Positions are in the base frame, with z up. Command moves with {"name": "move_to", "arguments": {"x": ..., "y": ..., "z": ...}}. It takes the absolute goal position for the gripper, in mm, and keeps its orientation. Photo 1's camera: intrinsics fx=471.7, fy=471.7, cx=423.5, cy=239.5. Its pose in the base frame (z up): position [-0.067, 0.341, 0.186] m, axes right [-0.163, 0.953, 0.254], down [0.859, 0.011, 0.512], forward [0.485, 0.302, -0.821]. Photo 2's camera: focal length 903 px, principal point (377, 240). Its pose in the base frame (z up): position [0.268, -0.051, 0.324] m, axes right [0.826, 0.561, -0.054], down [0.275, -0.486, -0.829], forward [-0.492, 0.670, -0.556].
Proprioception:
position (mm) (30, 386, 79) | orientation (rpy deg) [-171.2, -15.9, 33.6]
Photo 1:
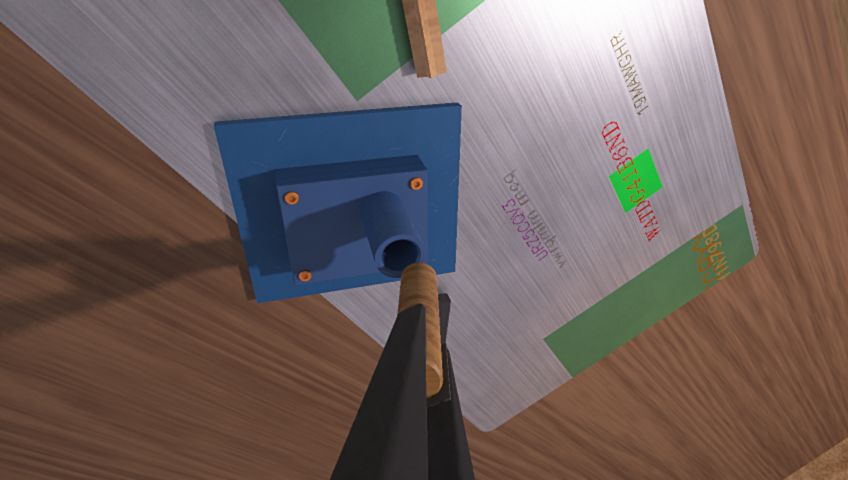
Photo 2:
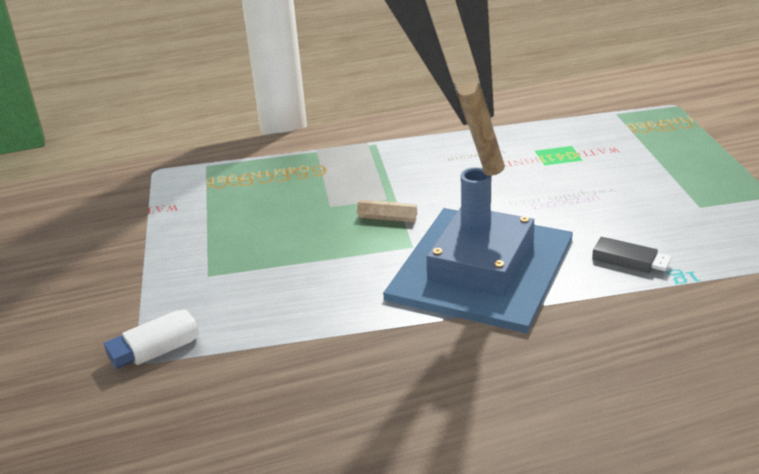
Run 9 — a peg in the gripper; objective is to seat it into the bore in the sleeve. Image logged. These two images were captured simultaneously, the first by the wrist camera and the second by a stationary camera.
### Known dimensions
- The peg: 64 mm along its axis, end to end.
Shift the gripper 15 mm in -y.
{"name": "move_to", "arguments": {"x": 30, "y": 371, "z": 79}}
